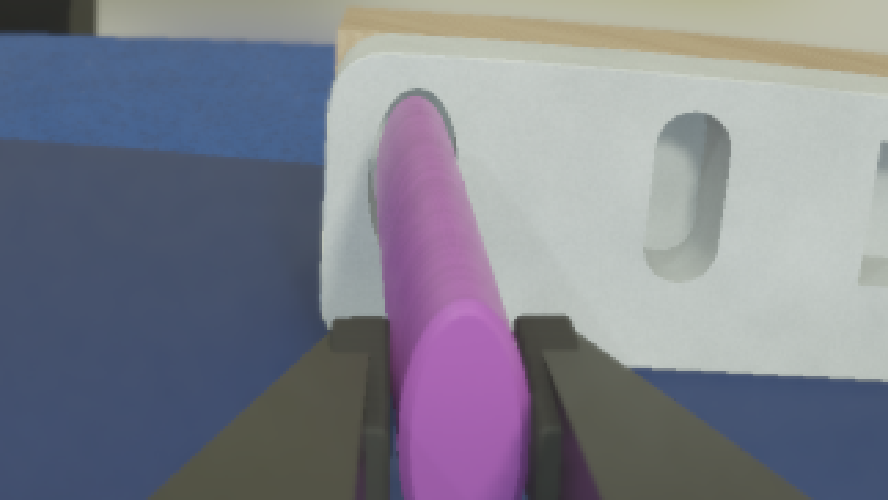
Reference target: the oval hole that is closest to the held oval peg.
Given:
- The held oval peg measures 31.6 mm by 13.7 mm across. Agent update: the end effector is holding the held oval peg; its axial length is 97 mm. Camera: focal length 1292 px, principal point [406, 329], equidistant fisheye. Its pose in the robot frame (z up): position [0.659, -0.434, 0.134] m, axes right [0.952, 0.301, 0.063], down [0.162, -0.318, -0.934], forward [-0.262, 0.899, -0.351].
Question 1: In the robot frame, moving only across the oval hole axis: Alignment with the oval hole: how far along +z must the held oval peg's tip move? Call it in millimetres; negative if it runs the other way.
-3
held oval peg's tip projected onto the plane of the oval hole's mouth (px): [414, 163]

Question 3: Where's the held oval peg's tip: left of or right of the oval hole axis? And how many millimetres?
0 mm

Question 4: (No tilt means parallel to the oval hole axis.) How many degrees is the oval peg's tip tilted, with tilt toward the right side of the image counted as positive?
-3°

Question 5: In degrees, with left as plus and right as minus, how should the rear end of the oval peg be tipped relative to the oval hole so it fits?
+3°

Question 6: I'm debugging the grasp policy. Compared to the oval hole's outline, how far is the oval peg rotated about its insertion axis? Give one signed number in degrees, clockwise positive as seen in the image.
-4°

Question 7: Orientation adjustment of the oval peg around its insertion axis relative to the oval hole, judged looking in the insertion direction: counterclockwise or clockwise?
clockwise

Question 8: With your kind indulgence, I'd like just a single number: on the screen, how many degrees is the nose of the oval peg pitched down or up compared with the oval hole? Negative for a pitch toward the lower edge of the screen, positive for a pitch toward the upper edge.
+2°

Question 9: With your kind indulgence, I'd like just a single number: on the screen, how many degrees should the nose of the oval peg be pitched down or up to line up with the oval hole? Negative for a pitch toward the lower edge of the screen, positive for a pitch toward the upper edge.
-2°
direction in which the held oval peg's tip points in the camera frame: [-0.05, -0.38, 0.92]

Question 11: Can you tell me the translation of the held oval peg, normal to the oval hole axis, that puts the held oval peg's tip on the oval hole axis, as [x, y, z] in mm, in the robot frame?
[0.0, 0.0, -3.0]

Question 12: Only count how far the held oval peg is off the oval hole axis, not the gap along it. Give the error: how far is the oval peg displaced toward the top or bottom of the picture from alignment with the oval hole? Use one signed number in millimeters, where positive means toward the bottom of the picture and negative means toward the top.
-3 mm

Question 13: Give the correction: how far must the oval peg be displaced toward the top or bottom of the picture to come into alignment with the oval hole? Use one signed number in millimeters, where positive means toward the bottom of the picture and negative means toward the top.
+3 mm
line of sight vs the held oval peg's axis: 16 degrees
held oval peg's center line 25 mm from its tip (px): [423, 229]

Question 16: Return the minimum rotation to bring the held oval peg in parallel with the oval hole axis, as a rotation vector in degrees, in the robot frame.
[-2, -1, -3]
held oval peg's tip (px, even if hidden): [415, 184]
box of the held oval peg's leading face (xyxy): [382, 103, 447, 262]
